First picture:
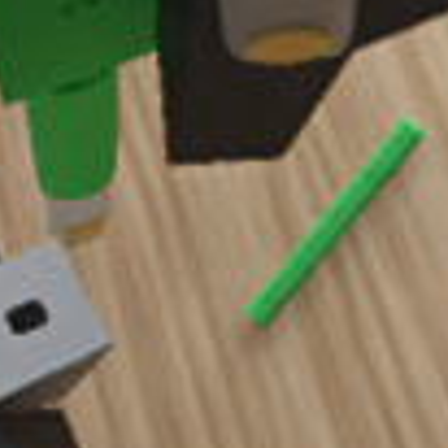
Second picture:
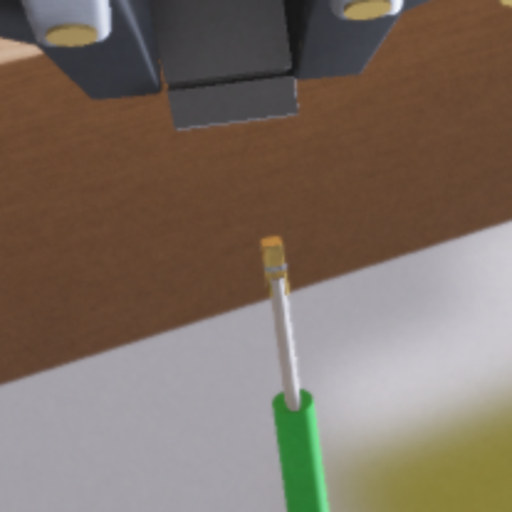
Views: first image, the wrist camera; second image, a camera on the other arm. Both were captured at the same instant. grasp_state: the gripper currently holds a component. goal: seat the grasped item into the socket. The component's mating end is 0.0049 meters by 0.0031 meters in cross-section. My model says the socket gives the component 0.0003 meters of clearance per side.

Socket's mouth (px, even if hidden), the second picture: (238, 93)
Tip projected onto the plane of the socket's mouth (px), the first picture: (22, 309)
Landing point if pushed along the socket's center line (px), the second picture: (246, 92)
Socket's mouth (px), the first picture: (27, 317)
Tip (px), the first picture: (81, 231)
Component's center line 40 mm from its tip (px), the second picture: (305, 494)
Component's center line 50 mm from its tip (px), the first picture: (71, 81)
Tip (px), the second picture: (271, 241)
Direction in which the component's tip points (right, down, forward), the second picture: [-0.13, -0.99, -0.06]
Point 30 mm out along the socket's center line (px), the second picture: (267, 266)
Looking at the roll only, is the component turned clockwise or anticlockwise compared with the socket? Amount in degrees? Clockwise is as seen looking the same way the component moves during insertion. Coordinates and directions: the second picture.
Unclear from this view: probably between 14° clockwise and 14° anticlockwise. A closer look or another angle would help.
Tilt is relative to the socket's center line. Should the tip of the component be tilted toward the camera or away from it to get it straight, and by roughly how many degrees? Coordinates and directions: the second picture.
Toward the camera, 20°
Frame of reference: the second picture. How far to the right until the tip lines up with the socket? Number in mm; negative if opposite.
-1.2
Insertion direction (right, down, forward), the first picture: [-0.39, 0.45, 0.80]
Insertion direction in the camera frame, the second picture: [-0.12, -0.91, -0.40]
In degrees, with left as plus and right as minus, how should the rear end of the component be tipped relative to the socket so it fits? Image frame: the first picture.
-17°
